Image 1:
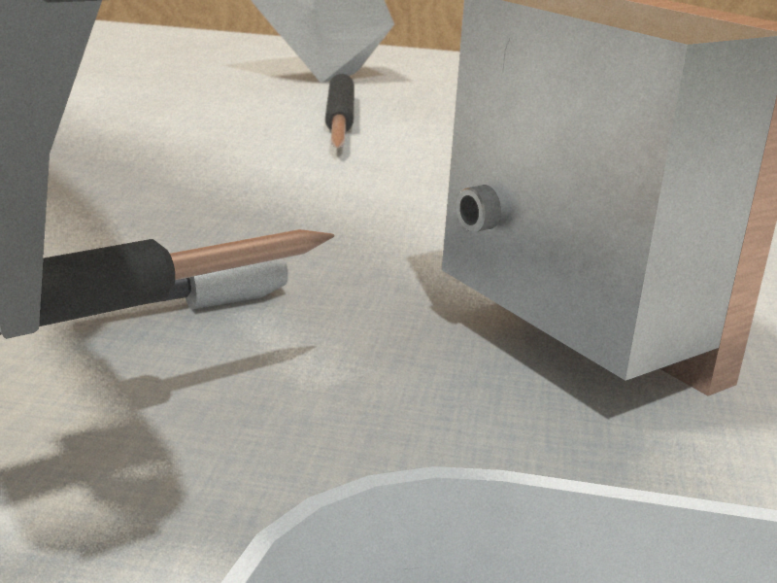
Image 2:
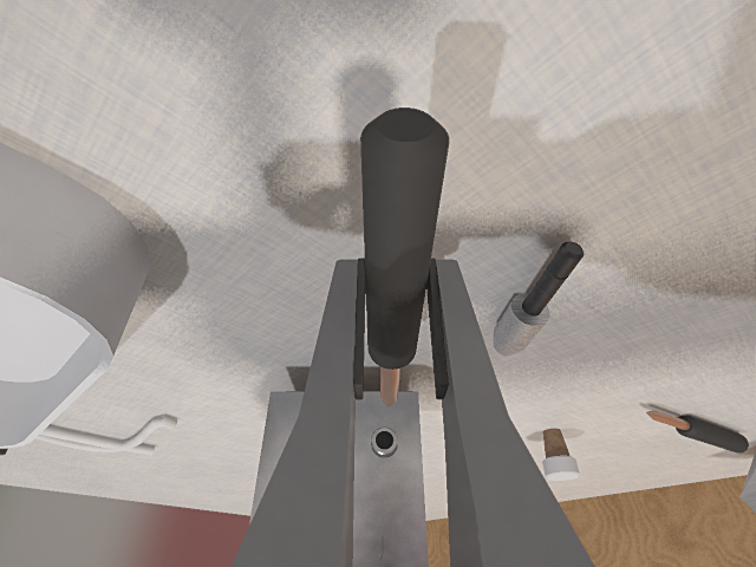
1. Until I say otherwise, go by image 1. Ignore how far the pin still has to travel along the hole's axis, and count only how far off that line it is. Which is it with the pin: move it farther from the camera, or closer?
Move it closer to the camera, 0.7 mm.

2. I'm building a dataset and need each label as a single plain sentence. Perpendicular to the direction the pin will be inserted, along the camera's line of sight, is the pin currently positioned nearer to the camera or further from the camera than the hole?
It is positioned further from the camera.

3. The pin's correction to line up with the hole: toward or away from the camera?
Toward
